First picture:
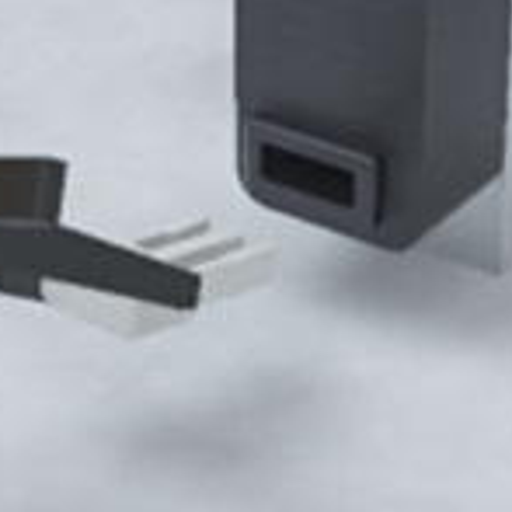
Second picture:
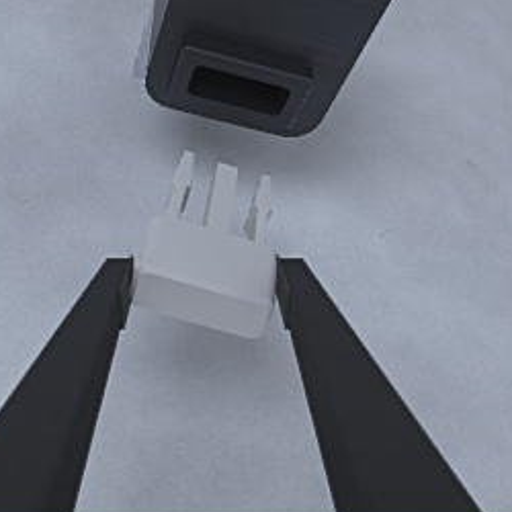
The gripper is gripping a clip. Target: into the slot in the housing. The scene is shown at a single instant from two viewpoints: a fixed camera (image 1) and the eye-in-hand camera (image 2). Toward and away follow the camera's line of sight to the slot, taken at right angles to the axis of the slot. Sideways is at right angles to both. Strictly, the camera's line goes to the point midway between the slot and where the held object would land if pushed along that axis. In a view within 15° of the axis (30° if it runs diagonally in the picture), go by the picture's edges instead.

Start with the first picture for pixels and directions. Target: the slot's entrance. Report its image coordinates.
[306, 175]

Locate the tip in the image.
[237, 248]

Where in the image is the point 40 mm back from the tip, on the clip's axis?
[87, 296]

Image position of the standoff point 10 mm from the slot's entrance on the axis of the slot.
[276, 198]

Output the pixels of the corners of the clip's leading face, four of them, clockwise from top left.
[202, 214], [276, 245], [272, 283], [198, 251]

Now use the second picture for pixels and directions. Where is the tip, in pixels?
[223, 178]

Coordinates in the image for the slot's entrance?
[238, 91]

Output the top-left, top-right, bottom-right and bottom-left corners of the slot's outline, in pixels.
[195, 64], [293, 89], [278, 117], [185, 93]

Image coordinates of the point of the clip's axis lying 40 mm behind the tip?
[200, 305]

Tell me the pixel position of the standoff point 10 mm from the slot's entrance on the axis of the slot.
[237, 123]

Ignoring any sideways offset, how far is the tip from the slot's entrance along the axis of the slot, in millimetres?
21.3 mm

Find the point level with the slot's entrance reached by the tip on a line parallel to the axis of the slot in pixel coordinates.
[226, 108]

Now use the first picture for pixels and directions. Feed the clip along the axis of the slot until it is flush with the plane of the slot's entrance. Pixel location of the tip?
[302, 198]

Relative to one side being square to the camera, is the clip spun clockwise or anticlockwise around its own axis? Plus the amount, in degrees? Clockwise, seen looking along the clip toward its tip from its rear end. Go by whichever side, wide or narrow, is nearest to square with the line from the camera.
Clockwise, 31 degrees

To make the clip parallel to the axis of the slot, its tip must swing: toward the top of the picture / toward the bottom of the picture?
Up

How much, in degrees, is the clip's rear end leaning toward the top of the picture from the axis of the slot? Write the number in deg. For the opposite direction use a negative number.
+14

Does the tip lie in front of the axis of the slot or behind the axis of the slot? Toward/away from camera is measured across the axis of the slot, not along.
Behind

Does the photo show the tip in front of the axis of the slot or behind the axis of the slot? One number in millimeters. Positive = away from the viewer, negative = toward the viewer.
+4.8

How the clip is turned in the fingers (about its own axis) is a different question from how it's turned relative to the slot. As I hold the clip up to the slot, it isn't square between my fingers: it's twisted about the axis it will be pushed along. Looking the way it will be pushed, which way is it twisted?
Clockwise

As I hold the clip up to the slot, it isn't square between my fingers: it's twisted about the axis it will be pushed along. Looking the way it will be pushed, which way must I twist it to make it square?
Counterclockwise

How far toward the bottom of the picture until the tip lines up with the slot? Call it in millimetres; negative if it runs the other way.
-3.0

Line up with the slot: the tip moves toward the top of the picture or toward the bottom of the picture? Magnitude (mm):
Up, 3.0 mm

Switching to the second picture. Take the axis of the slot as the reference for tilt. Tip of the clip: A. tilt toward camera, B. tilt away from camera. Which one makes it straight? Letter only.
A

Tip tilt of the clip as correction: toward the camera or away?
As correction, the tip should be tilted 14° toward the camera.
